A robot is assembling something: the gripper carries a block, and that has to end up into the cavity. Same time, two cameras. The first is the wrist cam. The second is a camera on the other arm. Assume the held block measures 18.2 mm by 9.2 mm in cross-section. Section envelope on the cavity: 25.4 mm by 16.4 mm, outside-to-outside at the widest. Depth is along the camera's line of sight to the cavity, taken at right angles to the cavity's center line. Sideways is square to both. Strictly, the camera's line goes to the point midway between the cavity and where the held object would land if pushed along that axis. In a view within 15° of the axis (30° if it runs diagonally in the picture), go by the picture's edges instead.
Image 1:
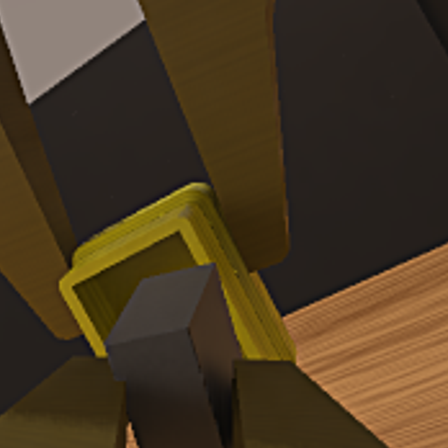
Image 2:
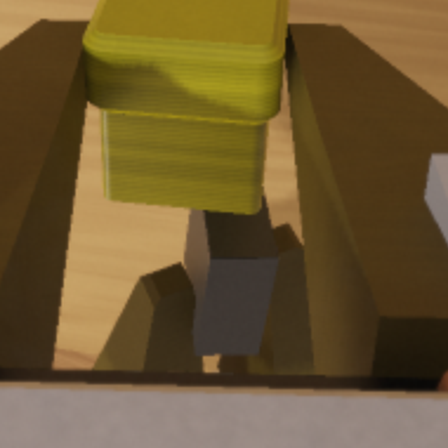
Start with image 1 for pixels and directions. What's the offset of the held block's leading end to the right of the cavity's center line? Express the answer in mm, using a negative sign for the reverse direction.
3.2
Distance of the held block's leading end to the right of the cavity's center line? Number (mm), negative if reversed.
3.2
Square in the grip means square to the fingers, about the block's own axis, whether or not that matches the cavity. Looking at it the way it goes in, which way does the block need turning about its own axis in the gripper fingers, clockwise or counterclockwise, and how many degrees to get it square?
17.3° clockwise
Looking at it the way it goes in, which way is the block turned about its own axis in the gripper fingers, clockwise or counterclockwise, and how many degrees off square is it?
17.3° counterclockwise
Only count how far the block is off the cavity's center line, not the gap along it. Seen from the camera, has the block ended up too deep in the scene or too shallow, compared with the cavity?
Too shallow
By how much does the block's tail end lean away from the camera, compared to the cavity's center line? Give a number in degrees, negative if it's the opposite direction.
7.1
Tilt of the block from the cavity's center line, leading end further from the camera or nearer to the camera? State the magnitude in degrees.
7.1 degrees nearer
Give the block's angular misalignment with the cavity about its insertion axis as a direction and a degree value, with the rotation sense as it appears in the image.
clockwise 13.0 deg
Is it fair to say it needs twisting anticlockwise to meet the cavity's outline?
Yes
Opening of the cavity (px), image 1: (170, 342)
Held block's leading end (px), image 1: (199, 339)
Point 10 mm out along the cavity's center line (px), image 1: (160, 364)
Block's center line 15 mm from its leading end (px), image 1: (179, 390)
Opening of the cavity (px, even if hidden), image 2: (194, 137)
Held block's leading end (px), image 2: (235, 207)
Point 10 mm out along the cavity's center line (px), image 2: (193, 195)
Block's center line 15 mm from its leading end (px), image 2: (223, 278)
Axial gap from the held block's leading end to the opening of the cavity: 10.7 mm
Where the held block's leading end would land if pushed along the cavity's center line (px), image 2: (238, 145)
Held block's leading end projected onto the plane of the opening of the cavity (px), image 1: (207, 318)
